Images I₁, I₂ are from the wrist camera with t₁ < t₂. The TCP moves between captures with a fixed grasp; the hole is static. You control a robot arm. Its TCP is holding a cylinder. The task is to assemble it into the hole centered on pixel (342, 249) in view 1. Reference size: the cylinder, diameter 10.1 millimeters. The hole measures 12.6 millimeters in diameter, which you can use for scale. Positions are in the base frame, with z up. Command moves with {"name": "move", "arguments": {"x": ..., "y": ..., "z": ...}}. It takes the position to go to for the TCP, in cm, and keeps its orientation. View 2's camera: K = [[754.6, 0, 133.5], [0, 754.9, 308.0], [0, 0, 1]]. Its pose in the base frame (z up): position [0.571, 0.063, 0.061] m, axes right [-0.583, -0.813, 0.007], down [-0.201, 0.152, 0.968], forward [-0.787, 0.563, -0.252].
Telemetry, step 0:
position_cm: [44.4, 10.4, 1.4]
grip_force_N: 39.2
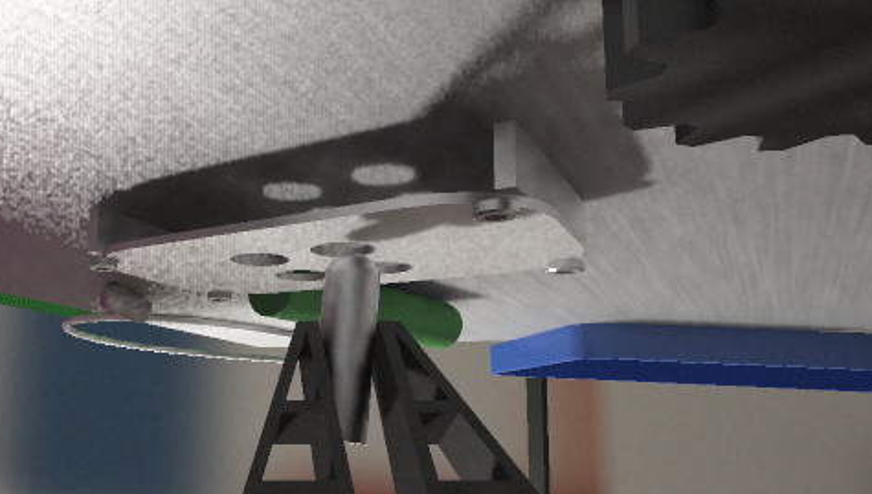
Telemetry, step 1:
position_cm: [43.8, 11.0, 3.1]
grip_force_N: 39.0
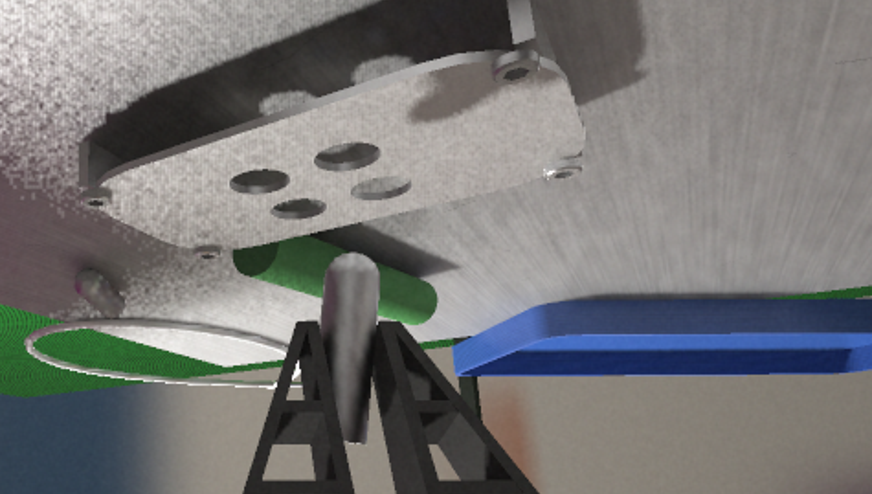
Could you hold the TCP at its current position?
{"name": "move", "arguments": {"x": 43.8, "y": 11.0, "z": 3.1}}

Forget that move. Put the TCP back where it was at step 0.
{"name": "move", "arguments": {"x": 44.4, "y": 10.4, "z": 1.4}}
